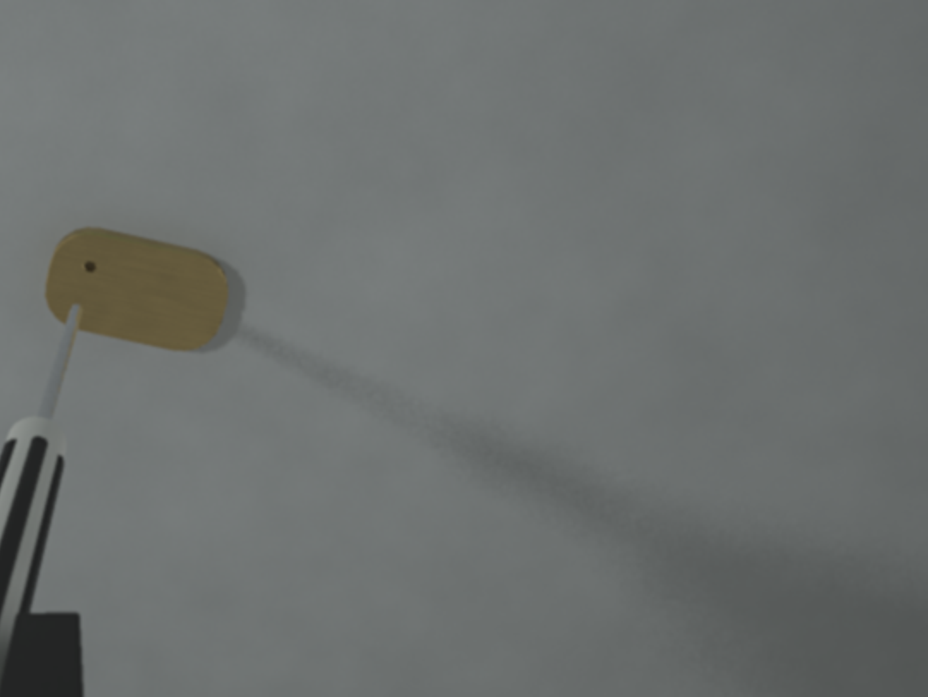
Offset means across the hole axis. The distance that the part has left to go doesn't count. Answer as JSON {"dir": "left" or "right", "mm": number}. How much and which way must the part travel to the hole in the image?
{"dir": "right", "mm": 1}
